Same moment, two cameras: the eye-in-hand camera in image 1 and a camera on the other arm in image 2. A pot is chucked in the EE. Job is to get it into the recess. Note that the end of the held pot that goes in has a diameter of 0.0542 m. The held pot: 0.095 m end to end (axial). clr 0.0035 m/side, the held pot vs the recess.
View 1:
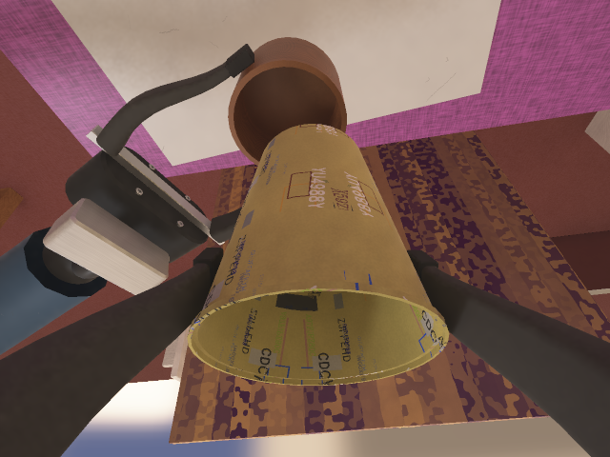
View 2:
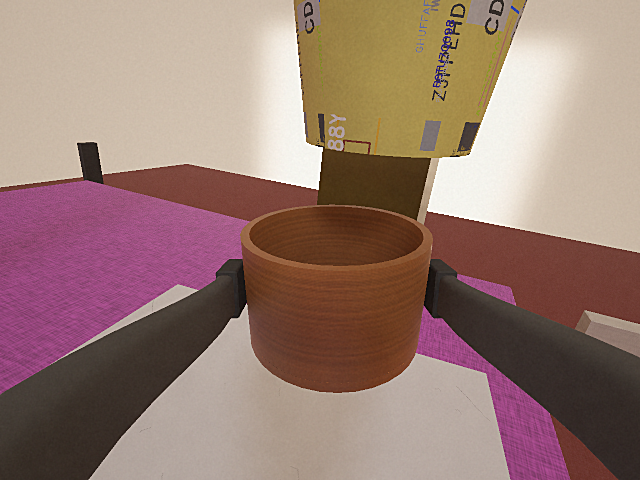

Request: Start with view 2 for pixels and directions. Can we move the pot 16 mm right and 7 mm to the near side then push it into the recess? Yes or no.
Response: No. That move goes the wrong way. Swing the pot's rear end 3° left, pivoting on its tip. Shift the pot 16 mm left and 7 mm to the near side. Then push it straight in.
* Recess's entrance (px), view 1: (287, 125)
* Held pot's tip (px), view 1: (311, 171)
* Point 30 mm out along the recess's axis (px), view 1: (285, 153)
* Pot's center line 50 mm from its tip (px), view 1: (313, 244)
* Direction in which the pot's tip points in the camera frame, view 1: [0.00, -0.76, 0.65]
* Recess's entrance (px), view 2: (335, 228)
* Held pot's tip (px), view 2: (384, 145)
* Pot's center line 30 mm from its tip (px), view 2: (398, 42)
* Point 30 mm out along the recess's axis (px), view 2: (337, 141)
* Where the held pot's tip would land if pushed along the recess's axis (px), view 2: (378, 224)
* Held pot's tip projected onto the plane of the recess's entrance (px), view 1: (310, 143)
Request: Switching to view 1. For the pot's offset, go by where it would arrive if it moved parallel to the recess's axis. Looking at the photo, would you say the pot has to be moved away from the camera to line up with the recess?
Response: No
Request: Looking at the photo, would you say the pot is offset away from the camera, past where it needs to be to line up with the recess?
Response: Yes
